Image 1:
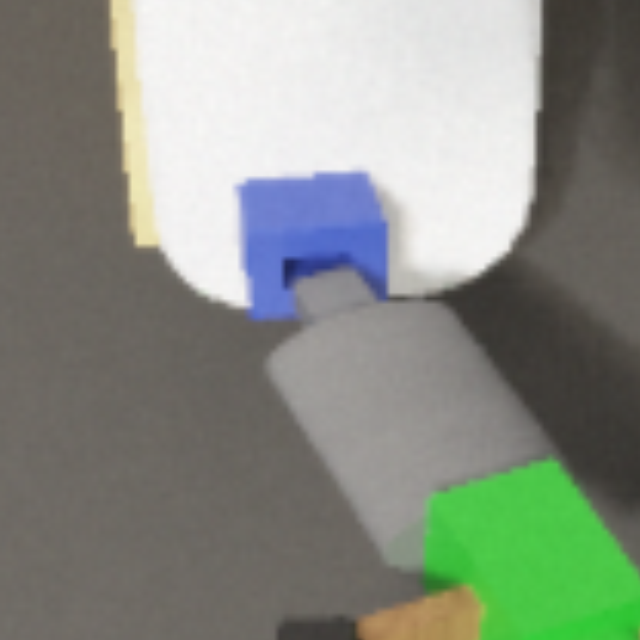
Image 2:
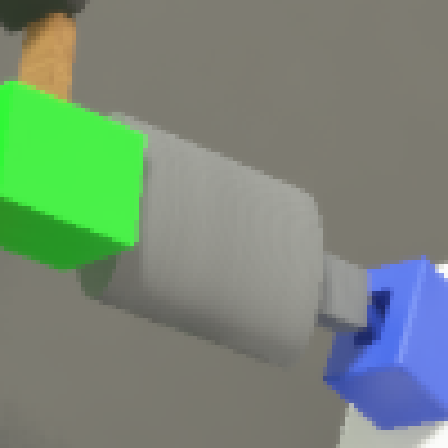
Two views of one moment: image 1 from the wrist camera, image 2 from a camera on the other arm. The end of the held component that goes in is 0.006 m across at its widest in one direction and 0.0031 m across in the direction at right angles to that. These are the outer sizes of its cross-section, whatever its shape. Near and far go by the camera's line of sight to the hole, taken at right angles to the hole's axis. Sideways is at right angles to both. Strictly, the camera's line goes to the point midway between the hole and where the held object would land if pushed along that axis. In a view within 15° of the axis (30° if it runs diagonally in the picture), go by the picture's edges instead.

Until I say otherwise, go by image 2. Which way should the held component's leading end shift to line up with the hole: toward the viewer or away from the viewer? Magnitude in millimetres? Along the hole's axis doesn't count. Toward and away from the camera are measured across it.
0.0 mm
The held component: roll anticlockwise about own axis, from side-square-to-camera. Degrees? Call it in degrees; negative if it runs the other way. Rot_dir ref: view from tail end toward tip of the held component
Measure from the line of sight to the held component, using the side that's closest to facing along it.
27
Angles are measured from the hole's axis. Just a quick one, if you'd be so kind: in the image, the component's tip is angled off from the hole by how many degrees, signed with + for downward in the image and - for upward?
-16°
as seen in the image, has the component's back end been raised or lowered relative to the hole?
it's been lowered.
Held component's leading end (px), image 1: [321, 285]
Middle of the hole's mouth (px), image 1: [318, 271]
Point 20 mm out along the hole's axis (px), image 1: [352, 401]
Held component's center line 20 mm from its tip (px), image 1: [421, 426]
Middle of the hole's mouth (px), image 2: [372, 317]
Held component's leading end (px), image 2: [358, 303]
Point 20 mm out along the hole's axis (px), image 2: [244, 200]
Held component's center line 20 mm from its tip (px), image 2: [202, 242]
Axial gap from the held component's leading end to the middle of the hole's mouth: 2.4 mm
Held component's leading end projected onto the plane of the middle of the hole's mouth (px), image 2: [373, 317]
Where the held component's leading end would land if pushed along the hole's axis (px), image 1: [317, 271]
